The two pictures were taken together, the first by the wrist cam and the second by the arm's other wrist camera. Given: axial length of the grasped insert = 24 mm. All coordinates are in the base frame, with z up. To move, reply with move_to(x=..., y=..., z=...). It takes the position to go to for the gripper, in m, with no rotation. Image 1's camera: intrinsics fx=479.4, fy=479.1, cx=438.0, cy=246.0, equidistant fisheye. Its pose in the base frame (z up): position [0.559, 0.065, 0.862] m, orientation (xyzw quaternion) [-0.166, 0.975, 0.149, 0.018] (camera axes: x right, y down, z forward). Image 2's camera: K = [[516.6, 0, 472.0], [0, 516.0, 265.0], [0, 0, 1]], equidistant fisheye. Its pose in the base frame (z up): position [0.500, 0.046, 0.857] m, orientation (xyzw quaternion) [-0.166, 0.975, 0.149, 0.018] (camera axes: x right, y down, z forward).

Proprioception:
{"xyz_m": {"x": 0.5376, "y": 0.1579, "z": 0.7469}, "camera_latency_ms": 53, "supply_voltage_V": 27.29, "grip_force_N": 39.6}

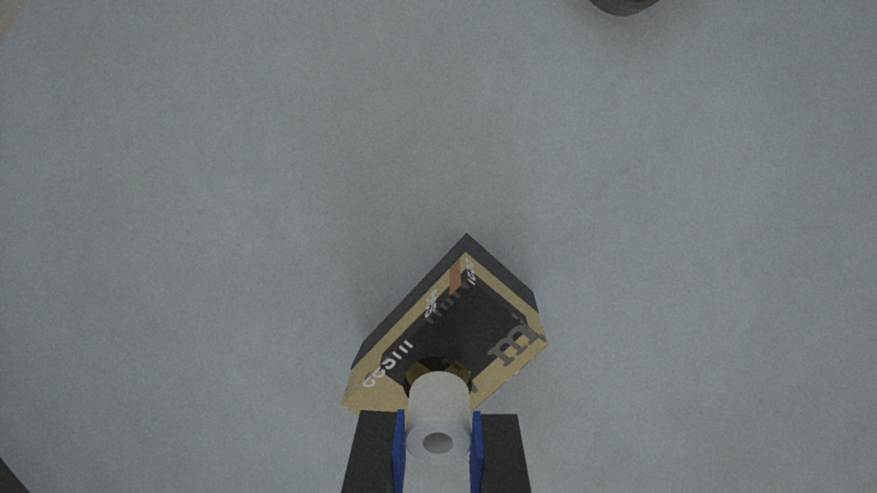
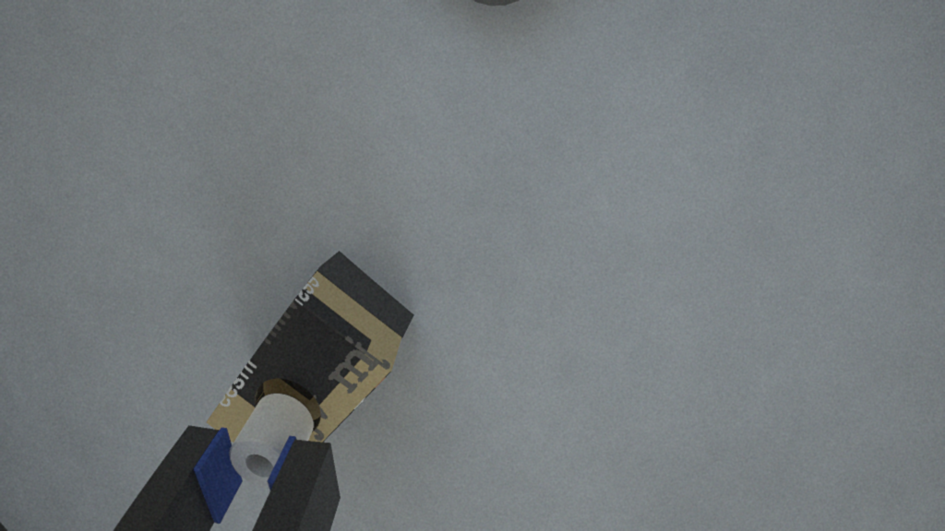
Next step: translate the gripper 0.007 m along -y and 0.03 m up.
move_to(x=0.5376, y=0.1509, z=0.7769)
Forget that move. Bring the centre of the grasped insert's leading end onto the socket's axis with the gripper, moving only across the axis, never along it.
move_to(x=0.5384, y=0.1577, z=0.7470)
